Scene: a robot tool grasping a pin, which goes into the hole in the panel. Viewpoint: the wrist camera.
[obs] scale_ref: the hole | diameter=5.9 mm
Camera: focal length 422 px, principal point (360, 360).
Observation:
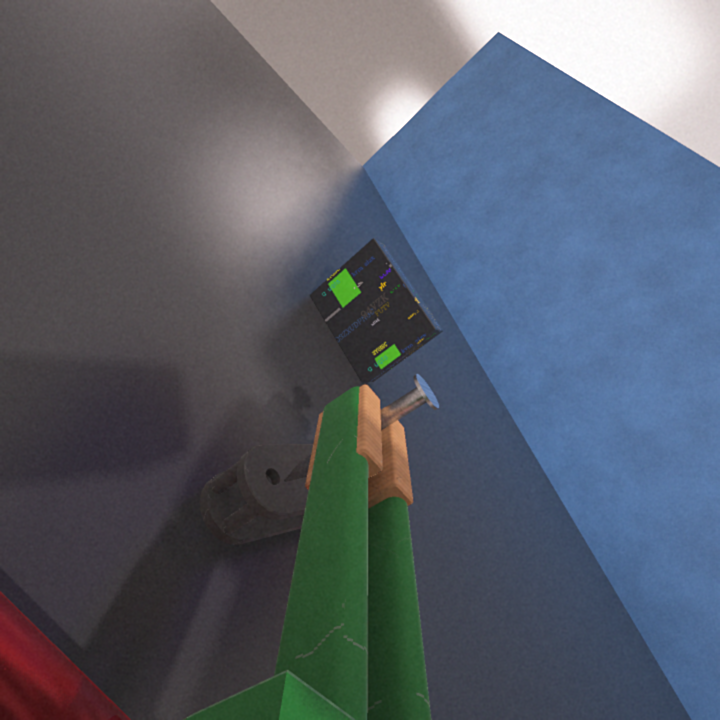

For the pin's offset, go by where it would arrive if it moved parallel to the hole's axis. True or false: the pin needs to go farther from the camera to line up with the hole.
False
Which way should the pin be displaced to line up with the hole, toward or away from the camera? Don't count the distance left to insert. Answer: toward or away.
toward
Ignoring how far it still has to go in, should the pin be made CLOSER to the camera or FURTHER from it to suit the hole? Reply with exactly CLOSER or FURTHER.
CLOSER
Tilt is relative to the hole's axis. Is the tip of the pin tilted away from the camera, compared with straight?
No
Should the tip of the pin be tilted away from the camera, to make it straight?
Yes
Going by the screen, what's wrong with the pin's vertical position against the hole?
It's low
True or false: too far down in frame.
True
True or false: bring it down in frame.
False
